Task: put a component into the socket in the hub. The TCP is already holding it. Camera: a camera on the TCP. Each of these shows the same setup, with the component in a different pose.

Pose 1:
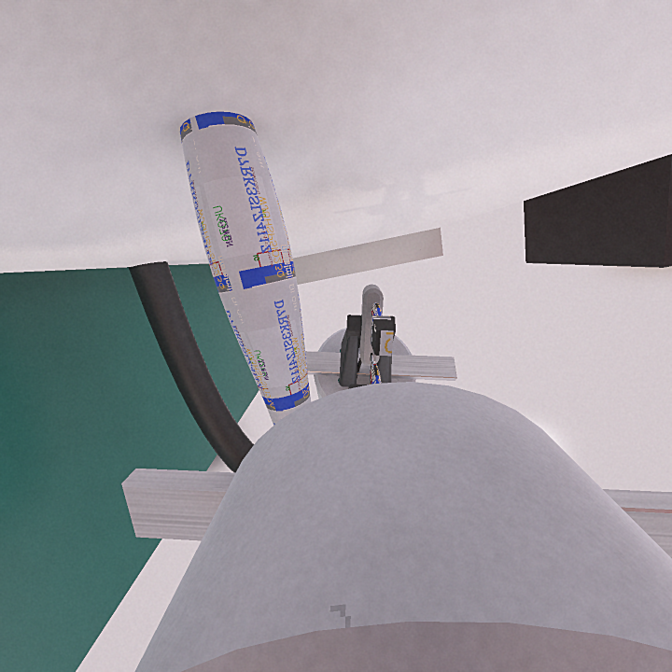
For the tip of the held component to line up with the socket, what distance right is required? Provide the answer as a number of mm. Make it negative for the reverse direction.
0.0
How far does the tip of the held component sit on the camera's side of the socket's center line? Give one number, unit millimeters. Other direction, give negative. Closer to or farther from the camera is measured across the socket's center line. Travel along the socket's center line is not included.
0.1
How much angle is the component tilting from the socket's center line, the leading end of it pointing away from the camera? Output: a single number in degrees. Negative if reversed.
0
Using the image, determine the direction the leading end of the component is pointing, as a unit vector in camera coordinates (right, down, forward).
[0.06, -0.30, 0.95]

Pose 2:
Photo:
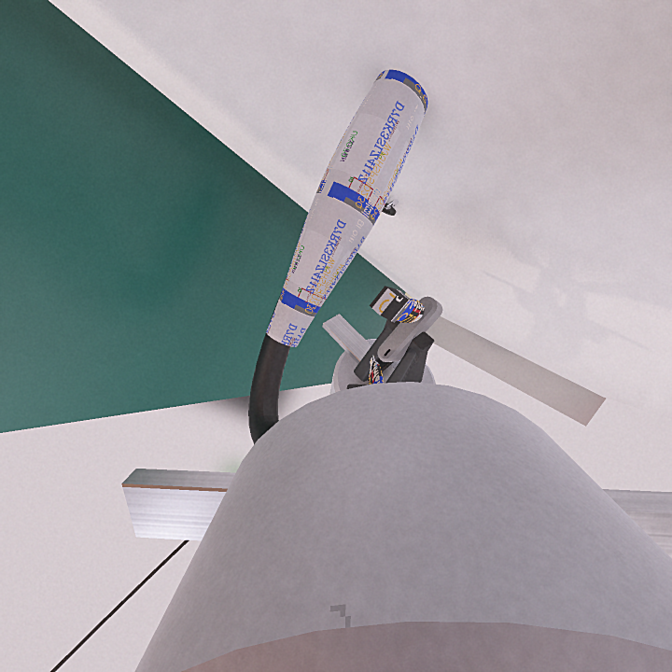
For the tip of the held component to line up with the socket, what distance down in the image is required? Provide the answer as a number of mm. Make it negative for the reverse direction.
-3.3
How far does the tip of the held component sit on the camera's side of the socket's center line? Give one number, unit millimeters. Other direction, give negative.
-6.4
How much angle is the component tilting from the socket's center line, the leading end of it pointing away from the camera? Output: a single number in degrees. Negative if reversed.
26
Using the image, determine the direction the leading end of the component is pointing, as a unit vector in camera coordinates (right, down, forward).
[0.06, -0.30, 0.95]

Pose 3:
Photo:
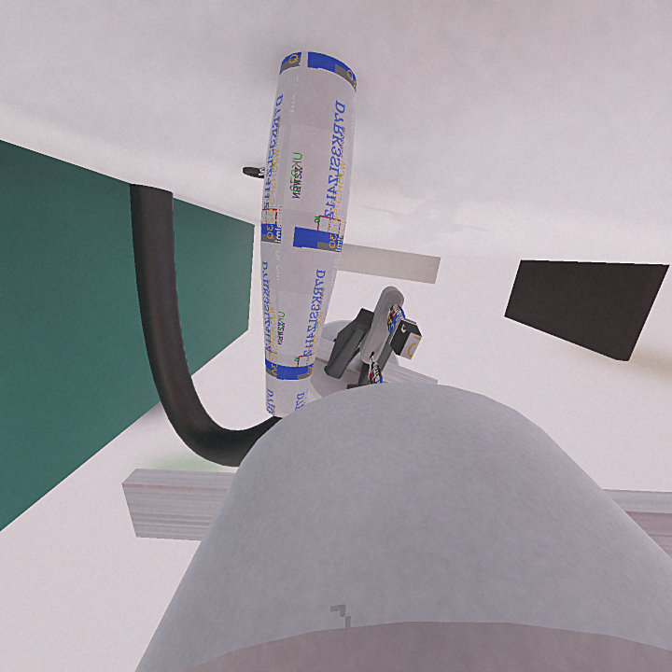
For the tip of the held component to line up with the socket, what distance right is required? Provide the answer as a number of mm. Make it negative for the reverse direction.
0.8
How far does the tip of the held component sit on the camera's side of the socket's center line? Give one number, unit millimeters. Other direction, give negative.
-0.8
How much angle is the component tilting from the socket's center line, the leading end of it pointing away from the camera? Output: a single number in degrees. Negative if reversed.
0
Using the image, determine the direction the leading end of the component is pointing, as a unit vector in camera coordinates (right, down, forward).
[0.05, -0.30, 0.95]
